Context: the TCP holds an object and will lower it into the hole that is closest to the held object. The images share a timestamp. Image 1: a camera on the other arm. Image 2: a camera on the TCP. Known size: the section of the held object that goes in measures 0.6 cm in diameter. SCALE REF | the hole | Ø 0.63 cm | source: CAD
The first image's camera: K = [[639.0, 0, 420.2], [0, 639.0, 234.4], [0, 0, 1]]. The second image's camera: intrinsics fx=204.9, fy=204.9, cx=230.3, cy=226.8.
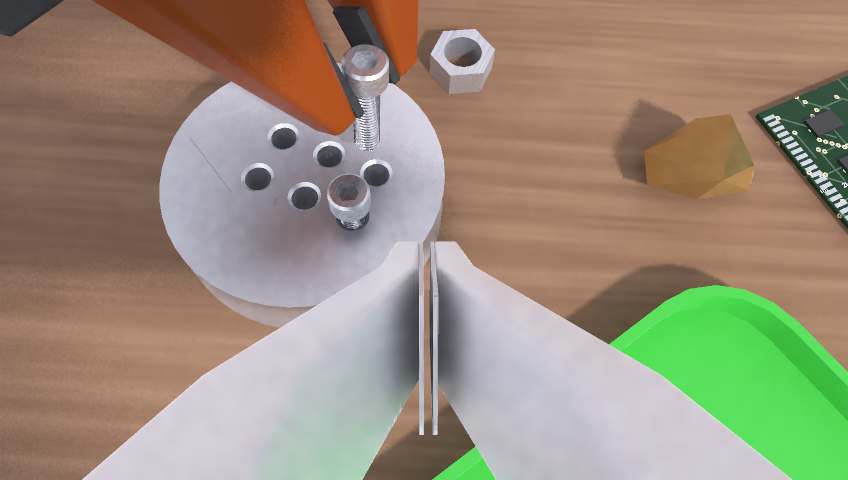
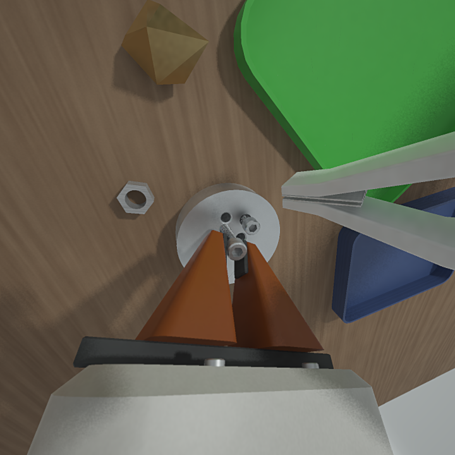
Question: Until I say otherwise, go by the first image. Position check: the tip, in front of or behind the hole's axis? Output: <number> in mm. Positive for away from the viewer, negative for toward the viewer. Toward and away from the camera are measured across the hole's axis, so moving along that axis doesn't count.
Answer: 4
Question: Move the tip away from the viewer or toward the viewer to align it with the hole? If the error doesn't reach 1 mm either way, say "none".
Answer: Toward
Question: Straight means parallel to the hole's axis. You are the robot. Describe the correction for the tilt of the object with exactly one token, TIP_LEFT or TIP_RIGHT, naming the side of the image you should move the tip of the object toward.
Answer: TIP_RIGHT
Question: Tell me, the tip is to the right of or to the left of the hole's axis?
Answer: Left
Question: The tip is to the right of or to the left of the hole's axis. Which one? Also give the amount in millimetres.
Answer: Left, 1 mm
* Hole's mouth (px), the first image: (376, 173)
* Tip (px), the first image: (367, 141)
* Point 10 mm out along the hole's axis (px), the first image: (374, 150)
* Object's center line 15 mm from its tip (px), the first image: (366, 100)
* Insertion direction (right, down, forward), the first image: [-0.02, 0.42, 0.91]
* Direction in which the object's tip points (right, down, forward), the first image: [-0.06, 0.45, 0.89]
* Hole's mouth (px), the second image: (226, 218)
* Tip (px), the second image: (224, 228)
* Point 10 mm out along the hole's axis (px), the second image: (230, 225)
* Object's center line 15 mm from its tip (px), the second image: (230, 240)
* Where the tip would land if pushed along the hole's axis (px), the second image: (220, 222)
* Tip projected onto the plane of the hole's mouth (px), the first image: (369, 159)
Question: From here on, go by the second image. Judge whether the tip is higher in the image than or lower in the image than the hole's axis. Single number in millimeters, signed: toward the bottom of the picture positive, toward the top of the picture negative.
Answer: 3
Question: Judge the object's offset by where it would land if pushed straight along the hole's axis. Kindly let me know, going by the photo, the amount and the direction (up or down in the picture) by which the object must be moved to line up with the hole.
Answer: Up, 3 mm
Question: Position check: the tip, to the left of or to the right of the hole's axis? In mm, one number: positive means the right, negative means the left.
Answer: -3
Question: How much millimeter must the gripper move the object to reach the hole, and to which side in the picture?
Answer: 3 mm to the right
